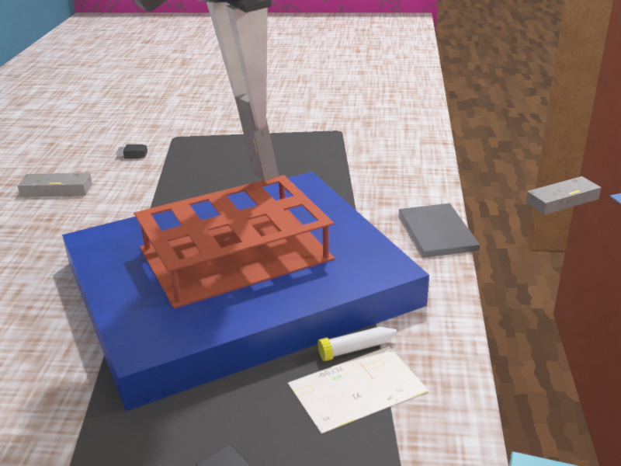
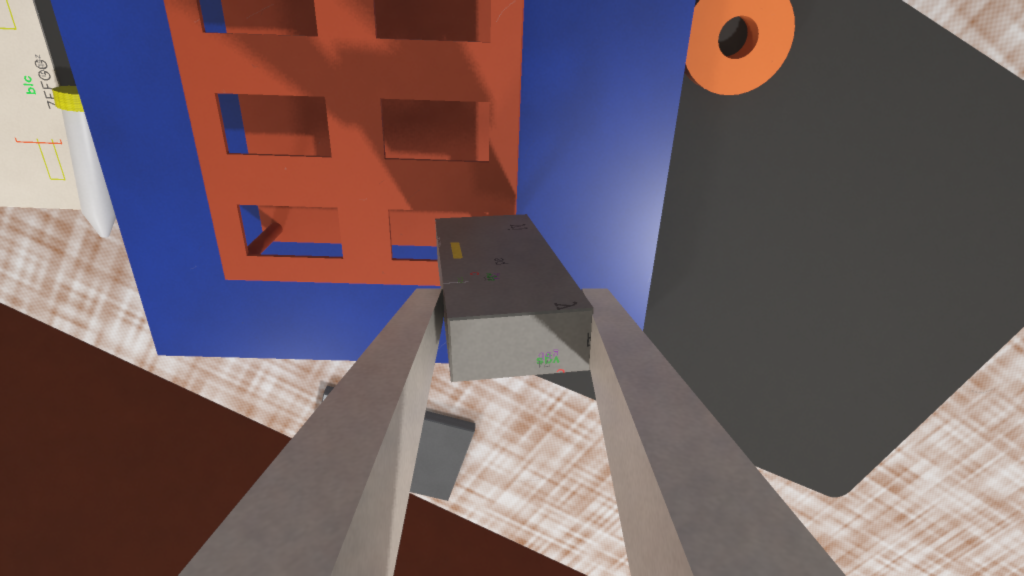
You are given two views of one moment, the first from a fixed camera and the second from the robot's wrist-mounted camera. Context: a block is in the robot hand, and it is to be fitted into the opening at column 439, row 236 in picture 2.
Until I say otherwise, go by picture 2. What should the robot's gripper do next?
Swing the block's tail end 8° to the left and 7° further from the camera, pivoting on its tip. Shift the block 13.2 mm to the left and 7.3 mm further from the camera. Then slide it straight in.
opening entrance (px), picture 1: (277, 190)
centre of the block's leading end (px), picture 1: (265, 174)
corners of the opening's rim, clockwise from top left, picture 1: (260, 185), (278, 181), (294, 195), (275, 200)
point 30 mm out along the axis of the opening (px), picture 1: (275, 159)
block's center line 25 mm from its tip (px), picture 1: (259, 148)
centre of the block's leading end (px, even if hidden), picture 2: (481, 237)
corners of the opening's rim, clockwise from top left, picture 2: (388, 209), (488, 212), (487, 263), (391, 260)
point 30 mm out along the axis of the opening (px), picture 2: (426, 277)
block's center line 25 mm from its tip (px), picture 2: (492, 264)
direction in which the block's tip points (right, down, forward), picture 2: [-0.16, -0.37, 0.92]
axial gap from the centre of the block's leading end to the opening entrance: 10.3 mm
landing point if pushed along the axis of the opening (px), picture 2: (483, 225)
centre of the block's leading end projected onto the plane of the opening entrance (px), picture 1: (266, 185)
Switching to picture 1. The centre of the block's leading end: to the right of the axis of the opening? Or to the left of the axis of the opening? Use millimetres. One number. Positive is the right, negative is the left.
-9.5
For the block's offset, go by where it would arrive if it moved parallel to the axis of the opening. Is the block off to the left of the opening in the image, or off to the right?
It's off to the left.
